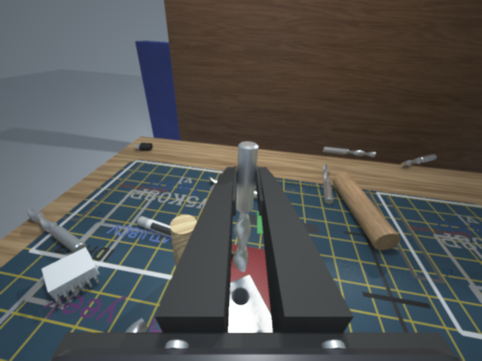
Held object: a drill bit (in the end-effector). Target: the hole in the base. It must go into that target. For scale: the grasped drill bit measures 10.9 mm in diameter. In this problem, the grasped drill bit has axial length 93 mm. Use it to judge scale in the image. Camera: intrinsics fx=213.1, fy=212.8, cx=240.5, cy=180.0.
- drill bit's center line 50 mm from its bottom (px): (243, 210)
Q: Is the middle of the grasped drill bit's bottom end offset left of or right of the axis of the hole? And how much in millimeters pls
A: left, 2.3 mm
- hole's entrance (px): (240, 296)
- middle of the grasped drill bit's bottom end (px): (239, 266)
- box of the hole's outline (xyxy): [232, 287, 248, 304]
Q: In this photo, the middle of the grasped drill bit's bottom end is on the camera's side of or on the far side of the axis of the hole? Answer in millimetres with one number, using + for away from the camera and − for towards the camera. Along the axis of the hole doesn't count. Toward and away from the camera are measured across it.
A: 19.9
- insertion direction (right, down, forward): [-0.05, 0.82, 0.57]
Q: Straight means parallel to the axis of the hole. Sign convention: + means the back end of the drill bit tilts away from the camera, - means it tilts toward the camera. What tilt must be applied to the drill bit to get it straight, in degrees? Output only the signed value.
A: -7
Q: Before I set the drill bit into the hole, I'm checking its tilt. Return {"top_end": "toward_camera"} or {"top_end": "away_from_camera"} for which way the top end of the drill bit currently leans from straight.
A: {"top_end": "away_from_camera"}
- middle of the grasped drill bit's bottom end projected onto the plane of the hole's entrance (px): (239, 268)
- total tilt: 7 degrees
